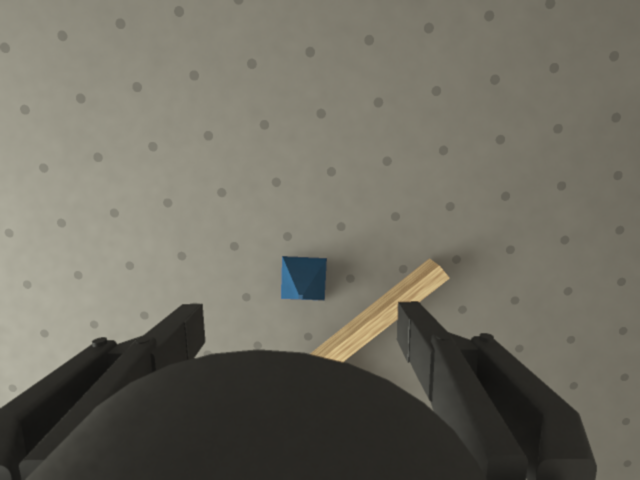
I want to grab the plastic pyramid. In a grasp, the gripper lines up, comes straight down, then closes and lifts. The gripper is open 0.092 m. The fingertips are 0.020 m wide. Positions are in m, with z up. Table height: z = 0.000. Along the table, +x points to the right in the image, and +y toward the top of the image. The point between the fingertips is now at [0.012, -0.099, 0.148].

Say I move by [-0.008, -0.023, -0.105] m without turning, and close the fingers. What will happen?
It's held firmly, and lifts cleanly.

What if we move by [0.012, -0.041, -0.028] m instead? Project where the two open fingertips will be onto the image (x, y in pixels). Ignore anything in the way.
[245, 370] and [404, 368]

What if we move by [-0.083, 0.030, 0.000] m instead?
[20, 261] and [219, 259]

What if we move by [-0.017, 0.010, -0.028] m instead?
[189, 284] and [355, 283]

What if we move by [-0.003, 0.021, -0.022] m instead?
[209, 269] and [383, 267]
